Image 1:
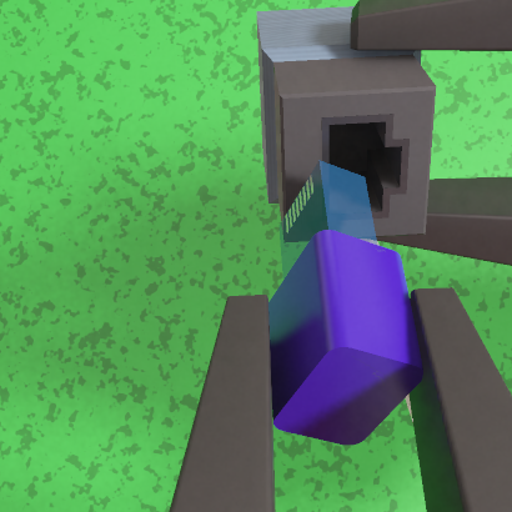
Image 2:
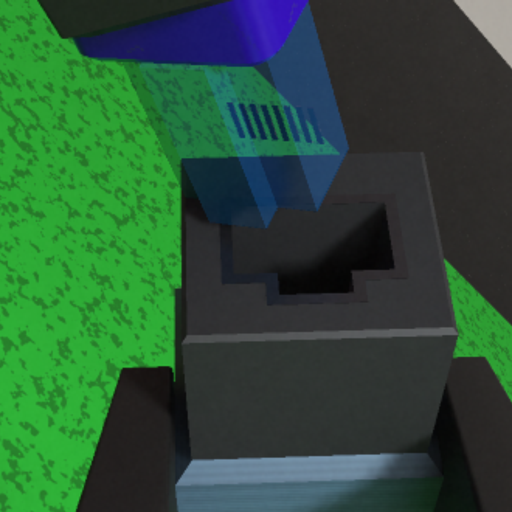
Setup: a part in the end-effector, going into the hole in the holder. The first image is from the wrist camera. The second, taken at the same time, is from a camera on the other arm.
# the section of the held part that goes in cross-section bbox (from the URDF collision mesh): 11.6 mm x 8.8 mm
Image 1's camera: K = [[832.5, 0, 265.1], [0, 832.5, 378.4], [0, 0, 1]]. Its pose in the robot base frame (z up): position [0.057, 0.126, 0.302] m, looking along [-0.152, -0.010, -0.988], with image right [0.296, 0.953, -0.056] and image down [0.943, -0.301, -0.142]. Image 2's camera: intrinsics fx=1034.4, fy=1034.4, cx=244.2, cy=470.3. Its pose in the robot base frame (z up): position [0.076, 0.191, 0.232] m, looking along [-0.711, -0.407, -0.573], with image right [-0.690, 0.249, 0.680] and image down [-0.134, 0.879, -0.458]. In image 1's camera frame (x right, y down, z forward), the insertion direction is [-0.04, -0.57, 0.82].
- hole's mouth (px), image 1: x=356, y=169
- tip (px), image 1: x=320, y=200
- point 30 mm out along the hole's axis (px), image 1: x=395, y=277
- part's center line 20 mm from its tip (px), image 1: x=335, y=312
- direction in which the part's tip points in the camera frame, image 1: [-0.04, -0.78, 0.62]
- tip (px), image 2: x=266, y=175
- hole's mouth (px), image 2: x=311, y=237
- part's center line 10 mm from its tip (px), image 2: x=227, y=70
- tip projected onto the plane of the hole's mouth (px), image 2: x=266, y=194
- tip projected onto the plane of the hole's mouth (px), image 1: x=319, y=195
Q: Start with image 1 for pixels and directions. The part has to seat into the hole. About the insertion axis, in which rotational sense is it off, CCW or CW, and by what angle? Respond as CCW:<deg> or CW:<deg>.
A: CW:27
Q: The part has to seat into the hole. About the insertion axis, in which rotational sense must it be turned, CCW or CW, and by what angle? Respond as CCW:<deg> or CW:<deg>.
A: CCW:27
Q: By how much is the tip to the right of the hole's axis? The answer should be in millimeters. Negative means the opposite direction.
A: -5.6
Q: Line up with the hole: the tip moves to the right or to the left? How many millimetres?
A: 5.6 mm right
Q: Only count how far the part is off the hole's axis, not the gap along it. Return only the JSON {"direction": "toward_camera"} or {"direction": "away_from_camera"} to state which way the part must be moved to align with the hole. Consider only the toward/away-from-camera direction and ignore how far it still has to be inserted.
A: {"direction": "toward_camera"}
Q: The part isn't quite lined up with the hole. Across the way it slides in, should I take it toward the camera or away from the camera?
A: toward
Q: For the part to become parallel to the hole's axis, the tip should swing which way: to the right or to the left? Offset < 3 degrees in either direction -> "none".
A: left
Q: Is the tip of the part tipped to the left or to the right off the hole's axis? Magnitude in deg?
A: 5 degrees right
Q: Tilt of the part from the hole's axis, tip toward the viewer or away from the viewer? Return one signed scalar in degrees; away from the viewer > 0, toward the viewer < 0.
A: -16
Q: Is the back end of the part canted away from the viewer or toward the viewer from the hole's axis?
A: away
